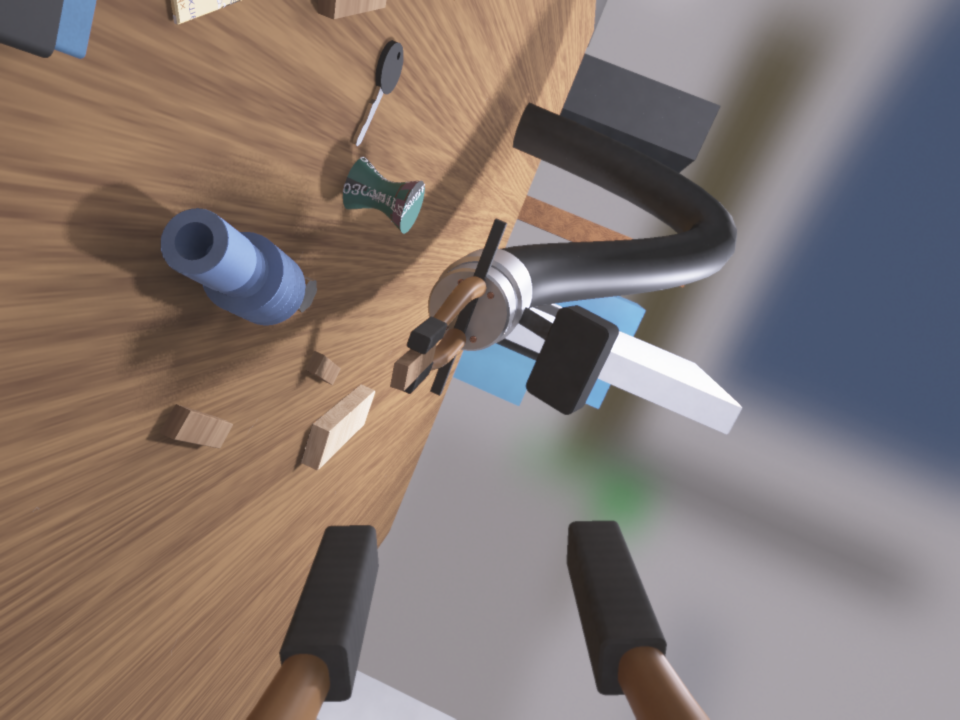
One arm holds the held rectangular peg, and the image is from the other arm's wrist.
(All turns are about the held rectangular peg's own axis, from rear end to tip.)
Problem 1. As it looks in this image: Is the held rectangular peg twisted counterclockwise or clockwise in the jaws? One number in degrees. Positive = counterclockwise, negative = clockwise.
7.9
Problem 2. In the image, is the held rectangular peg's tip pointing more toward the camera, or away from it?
Toward
